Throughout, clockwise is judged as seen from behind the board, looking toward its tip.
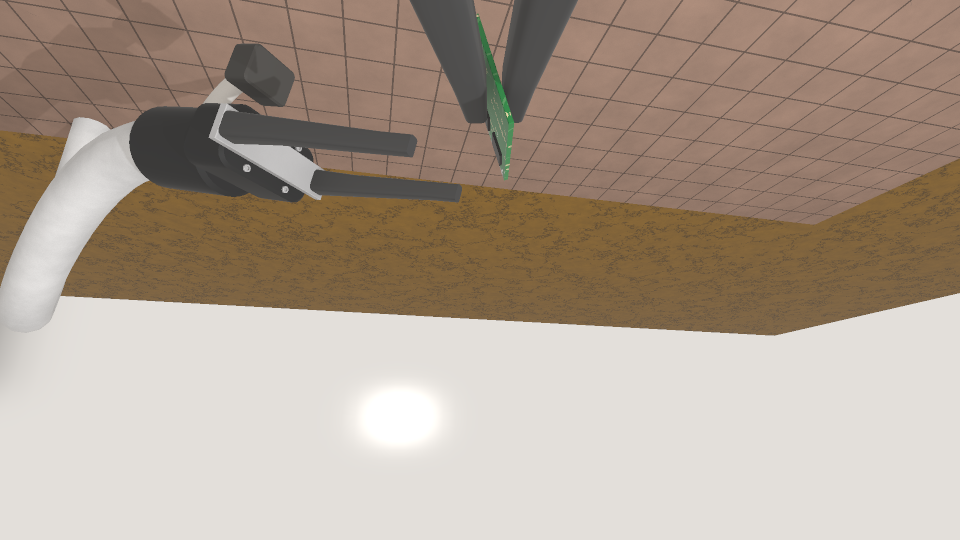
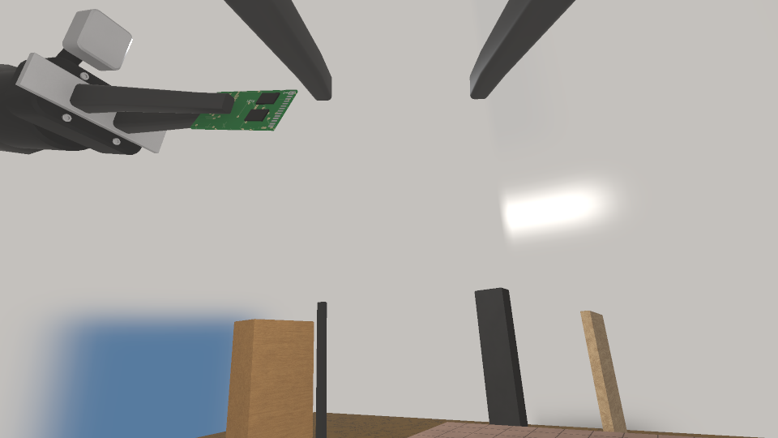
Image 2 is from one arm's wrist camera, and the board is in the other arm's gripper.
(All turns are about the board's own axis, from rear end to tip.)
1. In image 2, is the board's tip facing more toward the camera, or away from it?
Toward
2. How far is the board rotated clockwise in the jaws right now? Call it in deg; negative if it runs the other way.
-17.7
